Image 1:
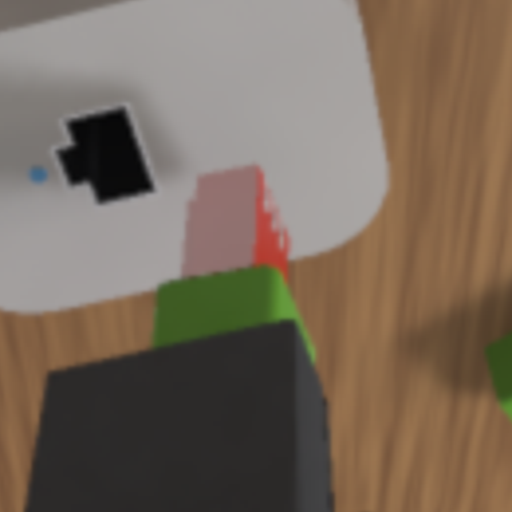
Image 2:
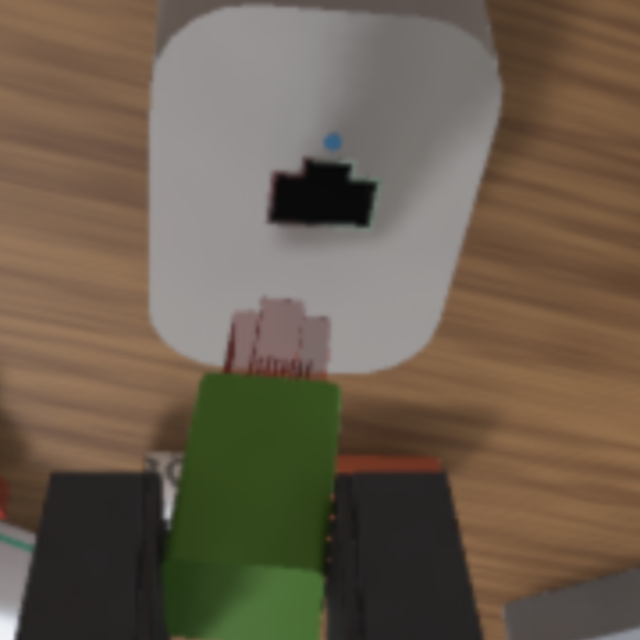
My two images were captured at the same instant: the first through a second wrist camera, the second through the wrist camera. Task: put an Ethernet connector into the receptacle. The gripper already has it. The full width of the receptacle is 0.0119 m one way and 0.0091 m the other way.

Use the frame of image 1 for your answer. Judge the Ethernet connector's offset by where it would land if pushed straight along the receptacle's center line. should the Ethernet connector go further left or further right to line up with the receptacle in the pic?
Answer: further left

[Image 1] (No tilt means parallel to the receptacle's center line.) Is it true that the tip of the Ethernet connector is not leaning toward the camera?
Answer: No

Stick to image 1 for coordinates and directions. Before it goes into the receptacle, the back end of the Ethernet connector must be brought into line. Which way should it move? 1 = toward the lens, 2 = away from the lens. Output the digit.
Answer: 1

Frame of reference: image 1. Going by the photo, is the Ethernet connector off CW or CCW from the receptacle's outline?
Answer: It's off 4° CCW.

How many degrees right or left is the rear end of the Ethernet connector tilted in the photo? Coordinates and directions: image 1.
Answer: 6° left.

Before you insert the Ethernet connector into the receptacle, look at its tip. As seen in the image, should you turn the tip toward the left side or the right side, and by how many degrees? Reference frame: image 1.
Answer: The left side, 6 degrees

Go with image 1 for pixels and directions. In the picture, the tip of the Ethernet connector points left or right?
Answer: right
